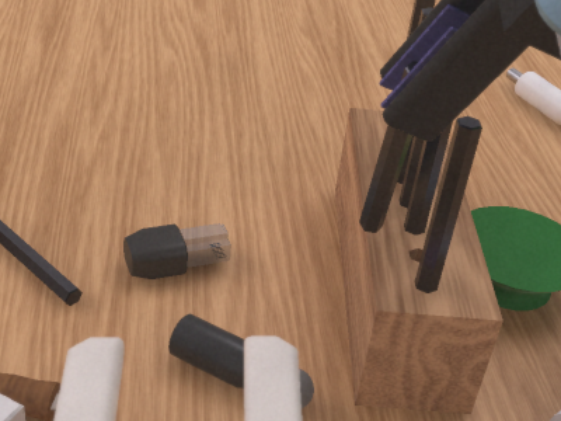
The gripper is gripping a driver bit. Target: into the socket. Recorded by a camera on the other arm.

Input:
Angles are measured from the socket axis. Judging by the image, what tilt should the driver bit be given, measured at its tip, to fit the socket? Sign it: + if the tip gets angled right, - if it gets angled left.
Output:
4°
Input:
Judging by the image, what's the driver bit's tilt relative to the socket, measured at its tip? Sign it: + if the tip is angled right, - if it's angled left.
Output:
-4°
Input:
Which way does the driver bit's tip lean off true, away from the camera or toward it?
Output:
Away
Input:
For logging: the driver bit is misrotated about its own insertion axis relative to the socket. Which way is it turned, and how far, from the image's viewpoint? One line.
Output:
counterclockwise 23 degrees
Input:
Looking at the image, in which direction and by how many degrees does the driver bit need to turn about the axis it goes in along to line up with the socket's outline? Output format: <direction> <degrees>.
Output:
clockwise 23
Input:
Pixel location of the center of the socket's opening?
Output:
[419, 255]
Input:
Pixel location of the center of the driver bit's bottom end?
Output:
[370, 224]
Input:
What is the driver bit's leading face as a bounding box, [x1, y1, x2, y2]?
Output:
[359, 216, 381, 233]
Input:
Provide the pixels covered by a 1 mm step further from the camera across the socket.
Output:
2.2
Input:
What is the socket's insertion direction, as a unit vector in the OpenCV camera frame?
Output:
[-0.09, 0.81, 0.58]
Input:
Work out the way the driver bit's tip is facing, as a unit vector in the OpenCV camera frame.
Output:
[-0.09, 0.61, 0.79]
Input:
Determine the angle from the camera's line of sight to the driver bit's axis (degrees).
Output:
38°
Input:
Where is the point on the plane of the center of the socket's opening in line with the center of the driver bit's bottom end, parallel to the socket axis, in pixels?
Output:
[365, 249]
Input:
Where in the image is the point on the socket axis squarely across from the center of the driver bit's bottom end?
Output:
[426, 231]
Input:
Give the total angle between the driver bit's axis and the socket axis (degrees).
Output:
16°
